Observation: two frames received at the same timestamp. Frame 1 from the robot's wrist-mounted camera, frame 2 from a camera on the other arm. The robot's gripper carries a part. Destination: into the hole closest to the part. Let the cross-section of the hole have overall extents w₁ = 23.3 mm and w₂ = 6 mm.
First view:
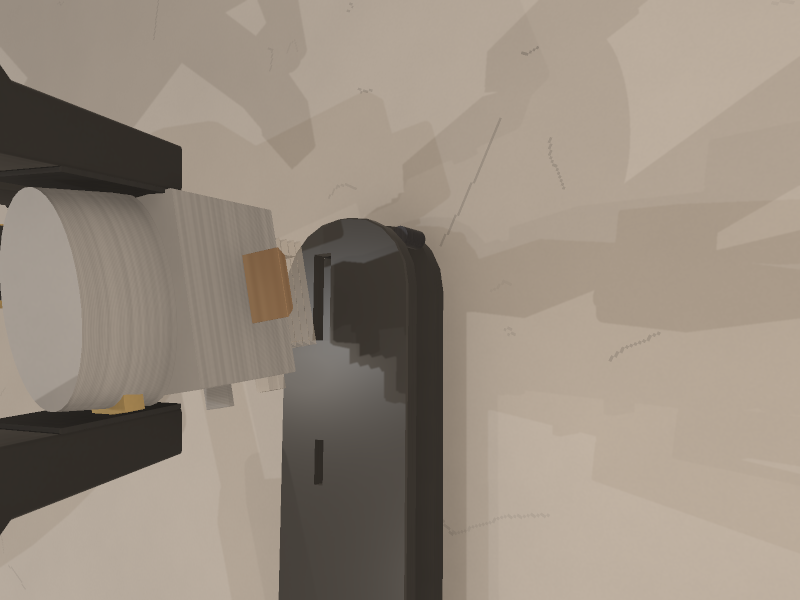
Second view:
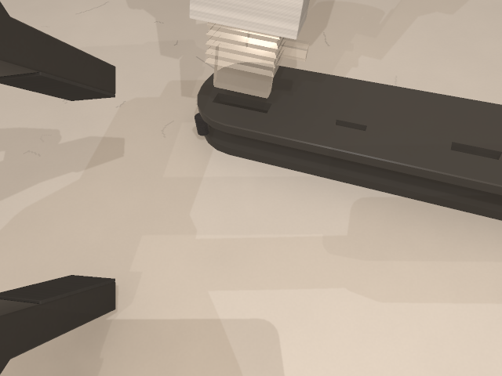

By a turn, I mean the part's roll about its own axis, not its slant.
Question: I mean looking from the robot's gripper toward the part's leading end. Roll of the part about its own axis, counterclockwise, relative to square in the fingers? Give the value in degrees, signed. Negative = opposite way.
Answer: 10

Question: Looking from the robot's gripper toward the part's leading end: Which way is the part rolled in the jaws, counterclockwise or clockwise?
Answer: counterclockwise
